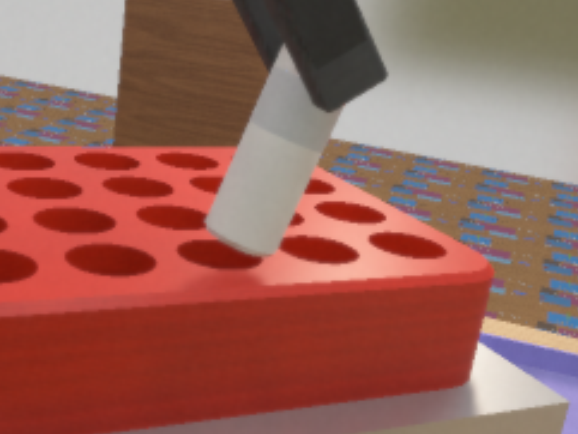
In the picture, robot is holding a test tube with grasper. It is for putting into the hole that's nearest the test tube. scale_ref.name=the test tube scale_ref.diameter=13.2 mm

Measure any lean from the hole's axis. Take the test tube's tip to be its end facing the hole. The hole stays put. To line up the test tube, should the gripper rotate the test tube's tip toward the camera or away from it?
Rotate the tip 6° away from the camera.

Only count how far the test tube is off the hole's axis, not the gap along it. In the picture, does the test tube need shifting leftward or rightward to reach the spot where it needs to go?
It needs shifting leftward.

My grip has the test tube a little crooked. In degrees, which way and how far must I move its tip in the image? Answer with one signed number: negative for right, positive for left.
-16°

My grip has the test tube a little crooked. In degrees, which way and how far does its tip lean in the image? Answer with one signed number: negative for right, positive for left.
16°

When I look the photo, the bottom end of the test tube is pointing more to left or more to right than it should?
left

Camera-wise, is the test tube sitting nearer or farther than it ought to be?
nearer

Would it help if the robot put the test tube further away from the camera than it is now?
Yes
